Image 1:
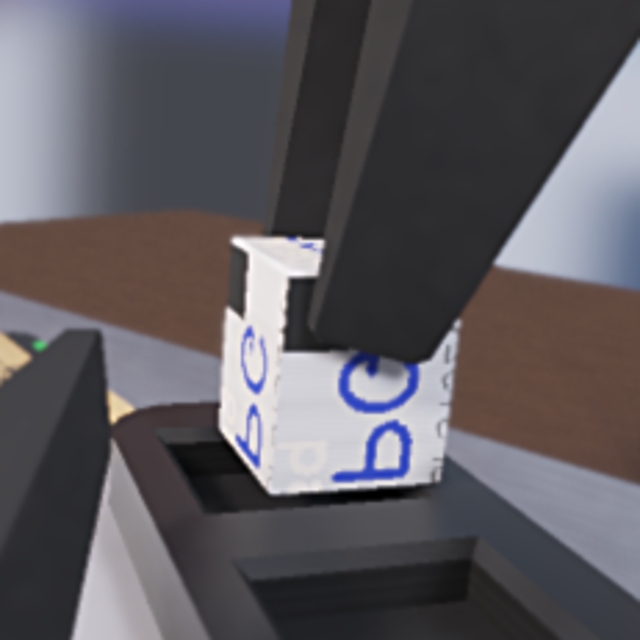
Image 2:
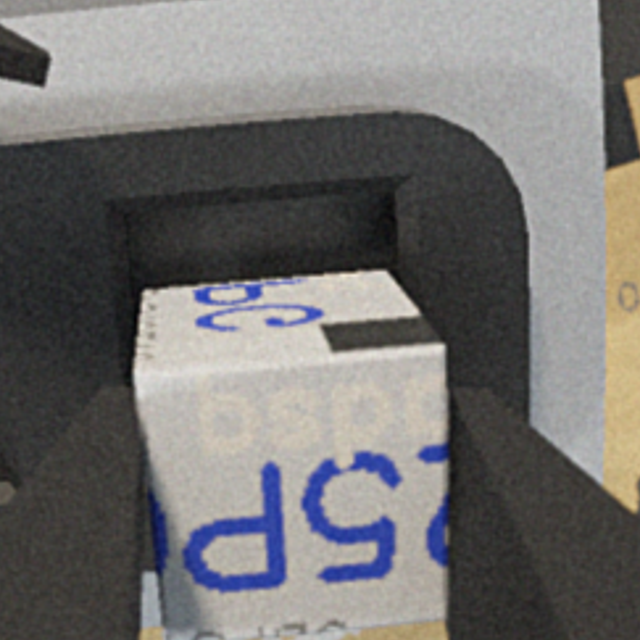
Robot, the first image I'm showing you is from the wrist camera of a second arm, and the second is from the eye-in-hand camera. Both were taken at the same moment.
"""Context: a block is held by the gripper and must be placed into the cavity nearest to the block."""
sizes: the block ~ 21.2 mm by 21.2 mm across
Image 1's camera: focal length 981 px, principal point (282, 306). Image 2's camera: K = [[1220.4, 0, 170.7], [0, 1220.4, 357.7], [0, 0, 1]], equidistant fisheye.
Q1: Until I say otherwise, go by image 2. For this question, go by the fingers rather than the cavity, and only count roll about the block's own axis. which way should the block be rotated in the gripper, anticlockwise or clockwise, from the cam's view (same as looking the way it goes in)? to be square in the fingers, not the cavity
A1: clockwise

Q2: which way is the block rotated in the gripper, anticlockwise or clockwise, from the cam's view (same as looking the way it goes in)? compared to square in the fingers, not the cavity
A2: anticlockwise

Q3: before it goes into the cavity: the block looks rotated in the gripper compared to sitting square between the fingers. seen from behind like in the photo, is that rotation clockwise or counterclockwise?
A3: counterclockwise

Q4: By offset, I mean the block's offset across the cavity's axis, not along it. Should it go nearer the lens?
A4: Yes
